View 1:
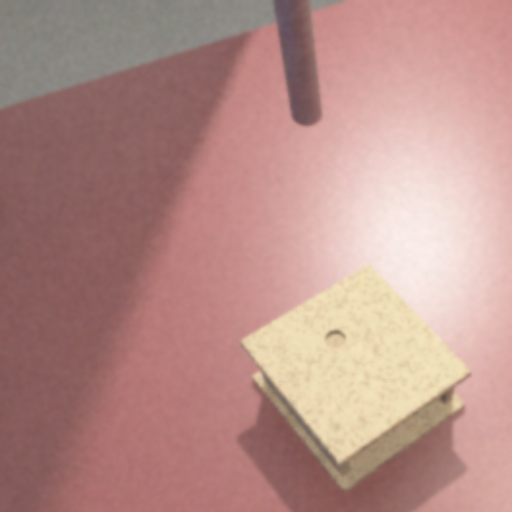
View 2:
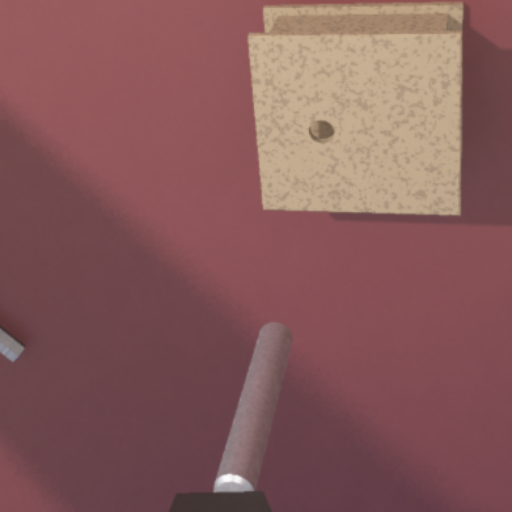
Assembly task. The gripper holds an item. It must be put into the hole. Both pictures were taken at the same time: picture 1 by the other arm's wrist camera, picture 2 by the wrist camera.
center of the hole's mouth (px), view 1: [335, 338]
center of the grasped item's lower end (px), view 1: [307, 117]
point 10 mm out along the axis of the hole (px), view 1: [332, 317]
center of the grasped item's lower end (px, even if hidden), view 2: [276, 333]
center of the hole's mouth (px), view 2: [321, 131]
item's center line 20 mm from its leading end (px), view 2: [254, 417]
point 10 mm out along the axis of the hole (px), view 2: [315, 151]
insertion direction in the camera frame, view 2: [0.21, -0.43, 0.88]
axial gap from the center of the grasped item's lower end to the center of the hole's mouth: 75 mm
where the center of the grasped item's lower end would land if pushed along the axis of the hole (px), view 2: [331, 134]
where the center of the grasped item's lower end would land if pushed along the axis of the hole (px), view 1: [337, 345]
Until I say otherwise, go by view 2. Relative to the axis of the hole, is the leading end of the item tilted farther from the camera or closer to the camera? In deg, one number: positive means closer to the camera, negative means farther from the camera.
0.0
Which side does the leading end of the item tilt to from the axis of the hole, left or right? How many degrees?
0.0 degrees
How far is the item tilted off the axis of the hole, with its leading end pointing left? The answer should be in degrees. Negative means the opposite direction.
0.0
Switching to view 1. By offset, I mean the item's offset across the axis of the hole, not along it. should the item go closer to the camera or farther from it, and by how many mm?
farther from the camera, 2 mm
